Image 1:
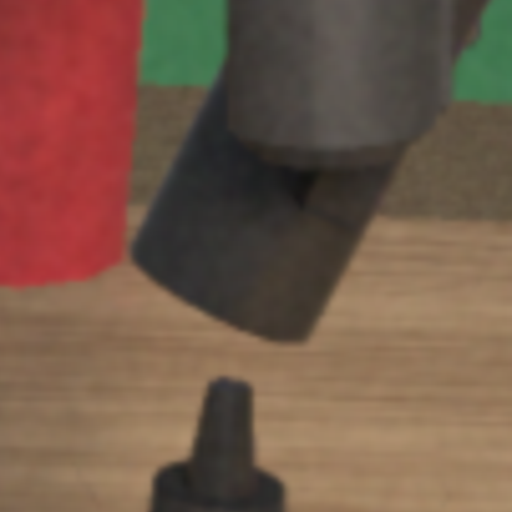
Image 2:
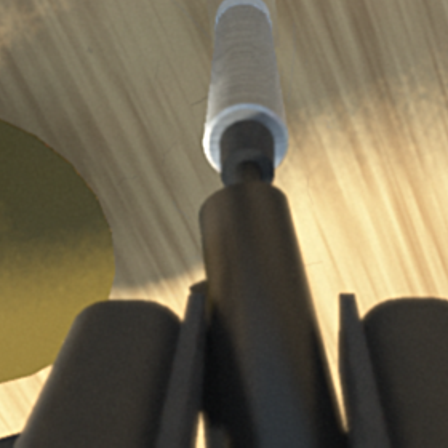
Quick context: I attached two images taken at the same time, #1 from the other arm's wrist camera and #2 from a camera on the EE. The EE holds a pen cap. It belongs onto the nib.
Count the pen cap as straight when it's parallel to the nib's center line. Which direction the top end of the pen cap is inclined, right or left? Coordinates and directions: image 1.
It is inclined to the right.

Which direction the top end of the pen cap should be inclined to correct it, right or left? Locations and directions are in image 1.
It should be inclined to the left.

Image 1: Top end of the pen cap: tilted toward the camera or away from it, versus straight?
Away

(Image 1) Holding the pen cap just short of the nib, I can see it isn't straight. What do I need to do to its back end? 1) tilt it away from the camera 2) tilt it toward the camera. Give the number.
2

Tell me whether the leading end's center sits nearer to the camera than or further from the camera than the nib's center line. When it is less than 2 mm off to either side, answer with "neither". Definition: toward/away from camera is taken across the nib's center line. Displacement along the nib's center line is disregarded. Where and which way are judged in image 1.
neither

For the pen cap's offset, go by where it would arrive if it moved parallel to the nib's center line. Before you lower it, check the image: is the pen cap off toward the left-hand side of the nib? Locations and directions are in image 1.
Yes

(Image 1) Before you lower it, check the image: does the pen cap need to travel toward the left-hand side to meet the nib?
No
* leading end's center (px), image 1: [217, 296]
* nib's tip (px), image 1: [229, 385]
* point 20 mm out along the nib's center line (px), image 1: [261, 71]
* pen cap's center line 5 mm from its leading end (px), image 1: [254, 225]
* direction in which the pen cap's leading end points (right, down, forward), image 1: [-0.44, 0.87, 0.22]
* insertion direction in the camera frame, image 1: [-0.08, 0.95, 0.29]
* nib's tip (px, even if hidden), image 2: [248, 196]
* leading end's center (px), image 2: [243, 210]
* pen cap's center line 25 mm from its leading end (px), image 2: [277, 393]
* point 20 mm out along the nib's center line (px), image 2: [251, 283]
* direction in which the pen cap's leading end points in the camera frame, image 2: [-0.18, -0.64, 0.75]
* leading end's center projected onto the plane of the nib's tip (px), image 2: [243, 188]
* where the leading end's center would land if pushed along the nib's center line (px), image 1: [208, 385]

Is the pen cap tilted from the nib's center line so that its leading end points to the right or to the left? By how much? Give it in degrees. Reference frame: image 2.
left, 7 degrees

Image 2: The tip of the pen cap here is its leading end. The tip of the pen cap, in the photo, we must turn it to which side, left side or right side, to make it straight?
right
